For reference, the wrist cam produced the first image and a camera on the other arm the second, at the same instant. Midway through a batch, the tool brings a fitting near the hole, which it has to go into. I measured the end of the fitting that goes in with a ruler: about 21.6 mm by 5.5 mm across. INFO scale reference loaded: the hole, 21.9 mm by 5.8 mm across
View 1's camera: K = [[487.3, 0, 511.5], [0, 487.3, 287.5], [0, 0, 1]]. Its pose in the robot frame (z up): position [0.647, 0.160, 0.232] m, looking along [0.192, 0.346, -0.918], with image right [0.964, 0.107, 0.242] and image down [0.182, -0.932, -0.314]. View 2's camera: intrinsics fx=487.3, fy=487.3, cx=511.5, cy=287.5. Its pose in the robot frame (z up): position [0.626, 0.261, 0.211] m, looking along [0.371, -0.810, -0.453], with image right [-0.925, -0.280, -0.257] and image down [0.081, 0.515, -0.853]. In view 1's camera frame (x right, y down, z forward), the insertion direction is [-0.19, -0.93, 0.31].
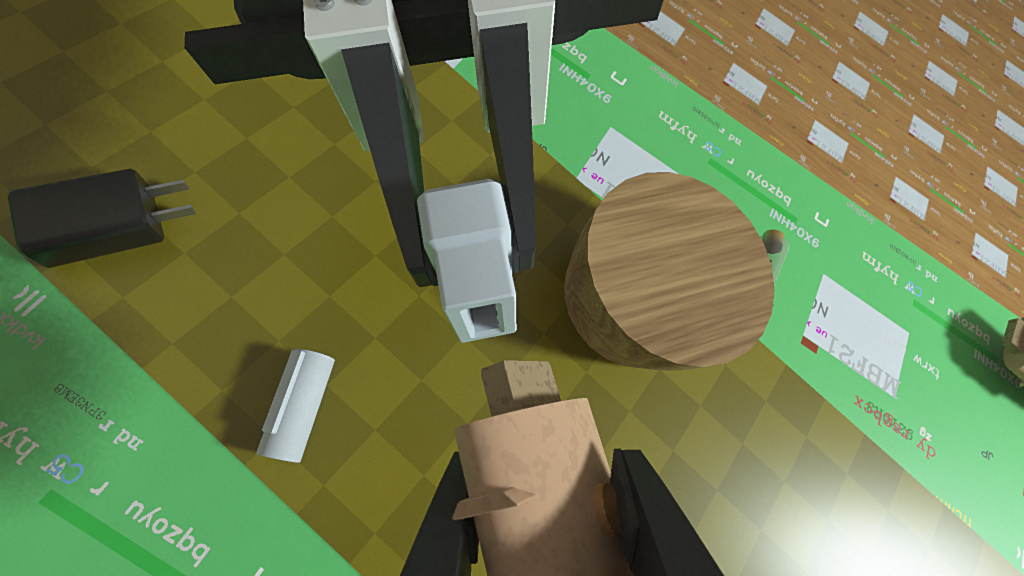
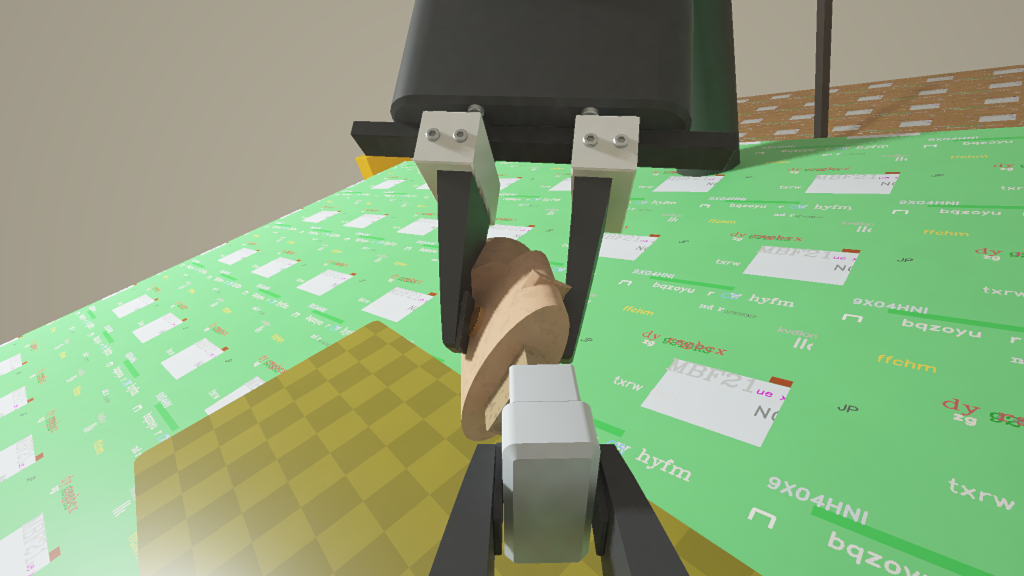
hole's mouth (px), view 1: (484, 322)
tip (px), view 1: (517, 364)
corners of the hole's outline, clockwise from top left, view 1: (465, 310), (496, 304), (500, 331), (475, 336)
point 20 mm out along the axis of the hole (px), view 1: (503, 422)
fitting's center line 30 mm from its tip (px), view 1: (559, 516)
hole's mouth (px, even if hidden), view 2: (540, 416)
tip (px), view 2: (516, 405)
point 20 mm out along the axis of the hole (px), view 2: (534, 359)
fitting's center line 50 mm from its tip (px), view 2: (501, 299)
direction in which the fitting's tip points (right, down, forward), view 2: [0.09, 0.49, -0.87]
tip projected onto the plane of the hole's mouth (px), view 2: (517, 433)
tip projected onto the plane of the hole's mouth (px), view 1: (508, 324)
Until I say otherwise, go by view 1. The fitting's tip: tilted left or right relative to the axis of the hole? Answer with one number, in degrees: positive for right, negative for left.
-4
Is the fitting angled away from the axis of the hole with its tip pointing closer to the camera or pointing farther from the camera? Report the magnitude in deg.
closer, 1°
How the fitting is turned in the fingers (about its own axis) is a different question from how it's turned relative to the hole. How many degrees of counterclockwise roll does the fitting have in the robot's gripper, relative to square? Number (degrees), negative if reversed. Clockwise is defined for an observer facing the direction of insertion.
28
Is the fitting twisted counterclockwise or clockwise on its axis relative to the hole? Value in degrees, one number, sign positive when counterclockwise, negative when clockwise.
29
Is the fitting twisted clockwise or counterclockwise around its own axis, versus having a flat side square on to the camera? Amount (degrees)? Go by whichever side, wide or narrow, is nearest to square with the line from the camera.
counterclockwise, 26°
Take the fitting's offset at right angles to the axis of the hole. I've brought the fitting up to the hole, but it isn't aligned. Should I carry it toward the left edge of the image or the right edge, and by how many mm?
The left edge, 5 mm
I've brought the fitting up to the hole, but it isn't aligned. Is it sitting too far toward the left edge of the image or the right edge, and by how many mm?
The right edge, 5 mm
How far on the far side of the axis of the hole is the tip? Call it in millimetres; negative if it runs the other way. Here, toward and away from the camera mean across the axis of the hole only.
5
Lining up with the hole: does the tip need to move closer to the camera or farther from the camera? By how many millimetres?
closer, 5 mm
